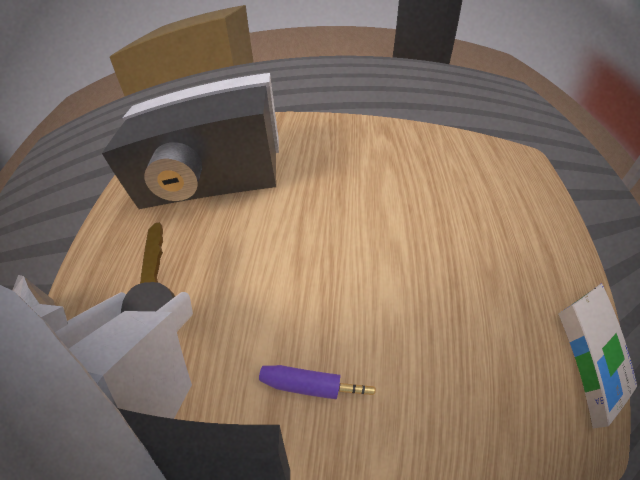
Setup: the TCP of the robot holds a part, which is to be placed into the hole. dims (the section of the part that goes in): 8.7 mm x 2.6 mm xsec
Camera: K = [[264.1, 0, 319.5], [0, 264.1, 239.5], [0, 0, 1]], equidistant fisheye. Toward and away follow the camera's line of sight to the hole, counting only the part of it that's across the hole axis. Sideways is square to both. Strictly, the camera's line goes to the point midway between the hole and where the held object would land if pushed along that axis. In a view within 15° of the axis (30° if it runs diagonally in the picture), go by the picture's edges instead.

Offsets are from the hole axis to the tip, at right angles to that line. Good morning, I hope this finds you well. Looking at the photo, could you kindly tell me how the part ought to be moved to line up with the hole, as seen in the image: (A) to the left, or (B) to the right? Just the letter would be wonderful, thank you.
A

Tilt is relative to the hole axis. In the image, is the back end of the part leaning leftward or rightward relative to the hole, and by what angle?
Rightward, 4.9°

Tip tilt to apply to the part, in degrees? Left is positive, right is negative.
-4.9°

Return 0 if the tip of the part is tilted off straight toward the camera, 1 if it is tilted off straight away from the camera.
0

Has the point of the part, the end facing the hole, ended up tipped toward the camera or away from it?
Toward the camera
